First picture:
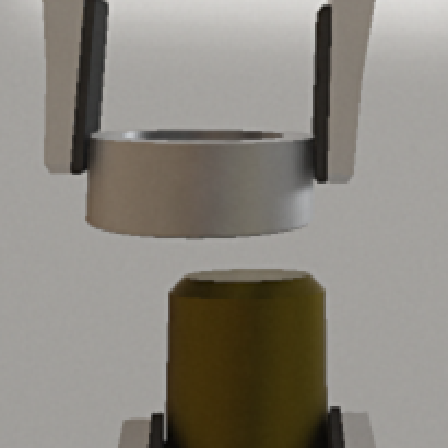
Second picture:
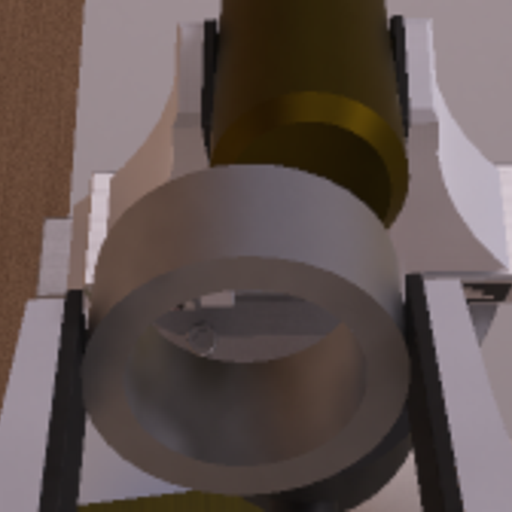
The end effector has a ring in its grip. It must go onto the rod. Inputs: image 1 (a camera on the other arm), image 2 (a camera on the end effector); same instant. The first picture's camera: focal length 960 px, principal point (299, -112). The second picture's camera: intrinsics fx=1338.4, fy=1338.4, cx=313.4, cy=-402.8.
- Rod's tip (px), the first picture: (247, 274)
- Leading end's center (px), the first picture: (200, 219)
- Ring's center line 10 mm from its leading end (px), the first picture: (202, 141)
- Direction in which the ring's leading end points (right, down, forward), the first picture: [-0.01, 0.98, -0.18]
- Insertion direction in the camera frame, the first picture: [0.01, 0.96, -0.29]
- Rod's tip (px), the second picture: (309, 193)
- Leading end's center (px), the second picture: (247, 280)
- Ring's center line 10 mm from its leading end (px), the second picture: (246, 372)
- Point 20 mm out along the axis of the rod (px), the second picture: (314, 350)
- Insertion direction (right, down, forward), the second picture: [-0.03, -0.25, 0.97]
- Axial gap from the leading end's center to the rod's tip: 7.1 mm
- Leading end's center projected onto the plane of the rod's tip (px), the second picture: (248, 228)
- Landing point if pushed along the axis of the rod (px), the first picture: (199, 278)

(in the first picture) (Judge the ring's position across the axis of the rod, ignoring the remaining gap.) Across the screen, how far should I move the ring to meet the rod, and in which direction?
6.3 mm to the right

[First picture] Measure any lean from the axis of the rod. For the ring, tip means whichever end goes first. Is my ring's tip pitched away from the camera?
Yes.

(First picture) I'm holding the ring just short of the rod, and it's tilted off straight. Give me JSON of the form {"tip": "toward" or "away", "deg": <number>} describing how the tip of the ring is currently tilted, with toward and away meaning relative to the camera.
{"tip": "away", "deg": 6}

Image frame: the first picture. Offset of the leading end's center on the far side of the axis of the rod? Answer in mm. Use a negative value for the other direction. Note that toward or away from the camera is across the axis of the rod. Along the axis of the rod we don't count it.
-3.9

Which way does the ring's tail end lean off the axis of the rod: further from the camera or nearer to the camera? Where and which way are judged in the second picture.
Further
